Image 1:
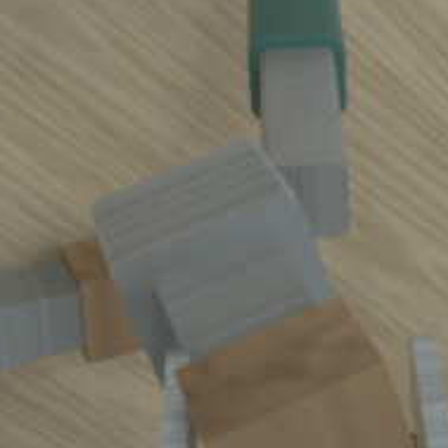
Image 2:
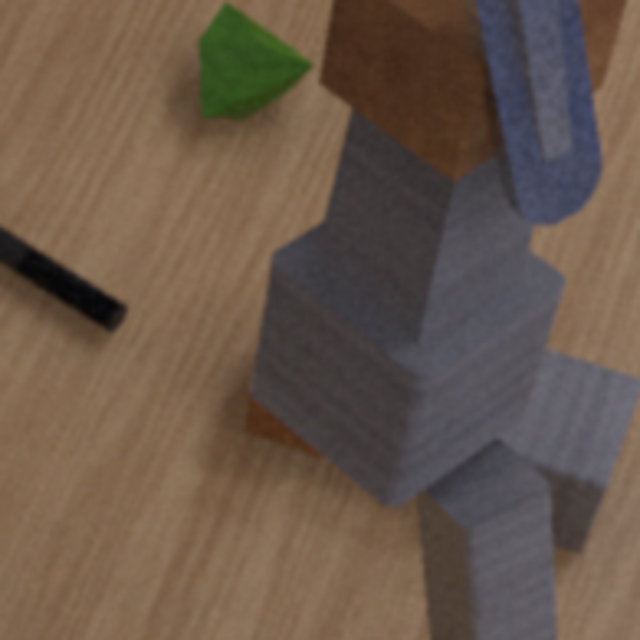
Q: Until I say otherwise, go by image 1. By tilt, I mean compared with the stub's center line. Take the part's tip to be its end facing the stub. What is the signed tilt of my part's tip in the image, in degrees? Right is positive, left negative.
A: -13°
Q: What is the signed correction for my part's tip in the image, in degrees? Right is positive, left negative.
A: 13°
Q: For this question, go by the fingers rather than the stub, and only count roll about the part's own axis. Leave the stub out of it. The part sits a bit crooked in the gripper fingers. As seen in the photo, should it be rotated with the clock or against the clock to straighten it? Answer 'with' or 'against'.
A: with
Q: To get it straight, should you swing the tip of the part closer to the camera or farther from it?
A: closer
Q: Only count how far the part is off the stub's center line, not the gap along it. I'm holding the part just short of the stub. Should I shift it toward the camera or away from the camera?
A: I should shift it toward the camera.
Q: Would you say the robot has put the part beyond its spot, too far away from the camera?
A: Yes
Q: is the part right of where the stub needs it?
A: no
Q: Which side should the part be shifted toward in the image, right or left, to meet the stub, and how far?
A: Right, 14 mm
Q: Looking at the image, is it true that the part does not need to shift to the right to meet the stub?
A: No
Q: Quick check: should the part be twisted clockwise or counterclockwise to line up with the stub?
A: clockwise
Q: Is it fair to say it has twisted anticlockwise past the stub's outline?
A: Yes
